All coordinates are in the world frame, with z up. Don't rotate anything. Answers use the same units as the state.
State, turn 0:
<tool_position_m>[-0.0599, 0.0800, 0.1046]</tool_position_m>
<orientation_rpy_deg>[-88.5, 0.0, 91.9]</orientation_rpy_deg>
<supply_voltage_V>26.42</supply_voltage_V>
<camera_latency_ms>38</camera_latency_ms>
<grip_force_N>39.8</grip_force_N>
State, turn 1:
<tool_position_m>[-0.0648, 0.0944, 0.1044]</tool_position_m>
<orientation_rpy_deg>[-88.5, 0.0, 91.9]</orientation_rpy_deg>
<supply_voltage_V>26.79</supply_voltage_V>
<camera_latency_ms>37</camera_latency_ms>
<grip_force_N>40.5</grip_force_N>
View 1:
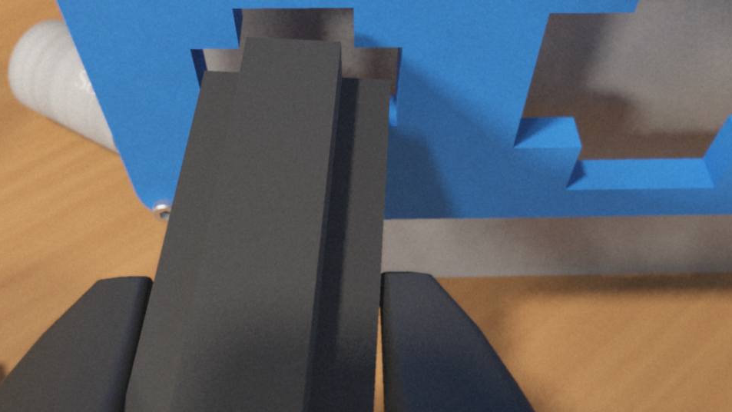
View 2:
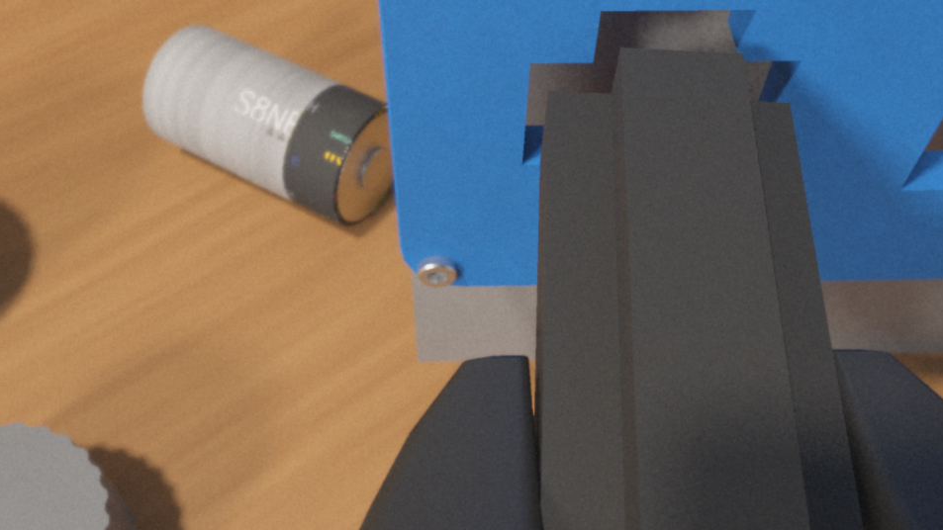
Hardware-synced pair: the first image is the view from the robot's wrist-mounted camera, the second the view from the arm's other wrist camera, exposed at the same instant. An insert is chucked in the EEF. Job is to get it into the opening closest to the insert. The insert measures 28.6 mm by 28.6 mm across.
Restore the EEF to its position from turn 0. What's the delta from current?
[0.0049, -0.0144, 0.0002]
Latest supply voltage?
26.79 V
